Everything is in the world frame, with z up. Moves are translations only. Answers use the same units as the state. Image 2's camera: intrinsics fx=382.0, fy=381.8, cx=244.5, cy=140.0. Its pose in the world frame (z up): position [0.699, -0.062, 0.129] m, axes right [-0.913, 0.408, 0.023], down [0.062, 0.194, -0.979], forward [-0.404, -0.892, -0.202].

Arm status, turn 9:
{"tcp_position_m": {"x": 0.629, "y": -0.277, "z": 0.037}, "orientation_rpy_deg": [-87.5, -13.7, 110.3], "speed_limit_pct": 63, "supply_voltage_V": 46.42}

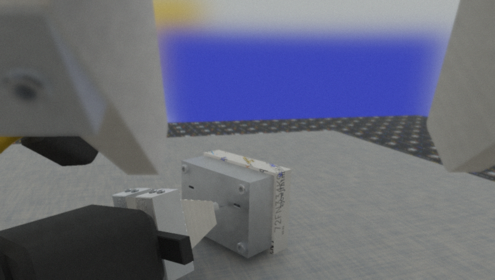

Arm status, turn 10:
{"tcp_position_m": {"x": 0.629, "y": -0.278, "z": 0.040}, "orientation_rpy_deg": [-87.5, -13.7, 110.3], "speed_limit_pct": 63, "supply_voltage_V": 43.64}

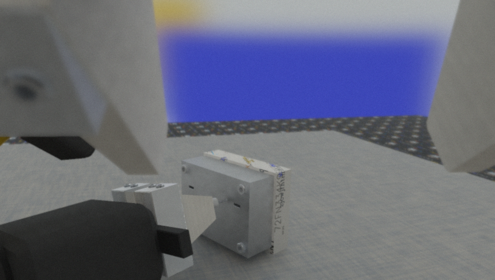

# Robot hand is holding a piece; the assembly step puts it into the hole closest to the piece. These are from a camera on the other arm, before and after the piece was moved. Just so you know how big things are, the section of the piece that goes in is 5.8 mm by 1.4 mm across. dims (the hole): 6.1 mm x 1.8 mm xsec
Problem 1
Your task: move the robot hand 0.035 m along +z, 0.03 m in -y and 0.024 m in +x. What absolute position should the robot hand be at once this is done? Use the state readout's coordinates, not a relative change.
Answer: {"x": 0.653, "y": -0.308, "z": 0.075}

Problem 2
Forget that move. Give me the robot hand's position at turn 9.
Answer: {"x": 0.629, "y": -0.277, "z": 0.037}
